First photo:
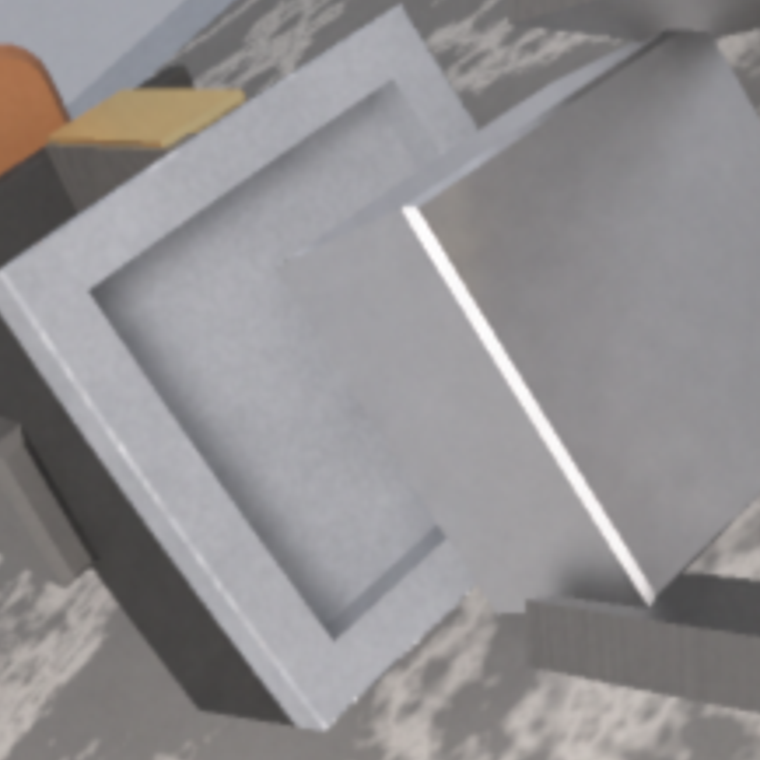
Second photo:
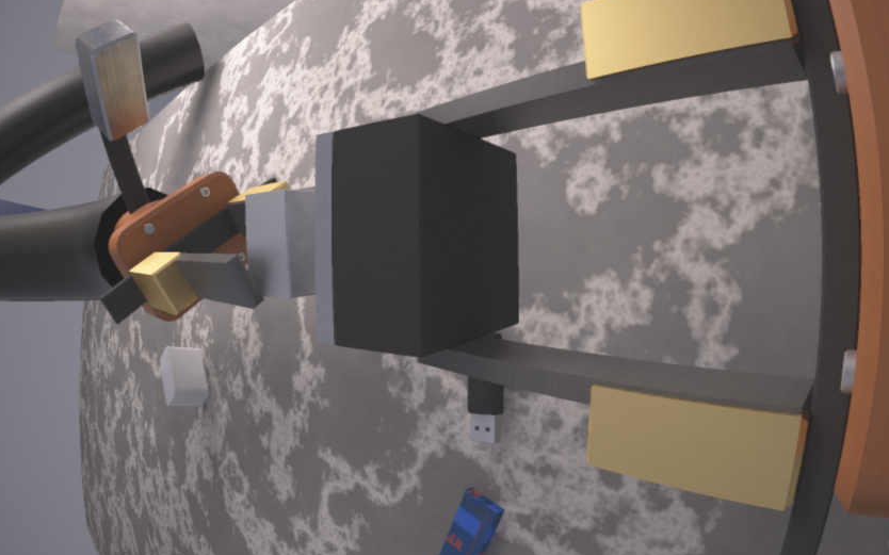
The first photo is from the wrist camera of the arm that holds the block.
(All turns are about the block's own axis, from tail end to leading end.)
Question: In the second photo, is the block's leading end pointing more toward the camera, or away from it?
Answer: toward

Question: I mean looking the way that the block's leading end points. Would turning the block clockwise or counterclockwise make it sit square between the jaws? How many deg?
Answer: 30° clockwise

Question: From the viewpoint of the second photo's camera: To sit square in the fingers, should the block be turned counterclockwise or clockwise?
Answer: counterclockwise

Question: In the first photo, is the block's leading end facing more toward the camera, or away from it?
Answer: away

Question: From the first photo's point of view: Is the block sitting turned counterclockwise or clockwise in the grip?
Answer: counterclockwise
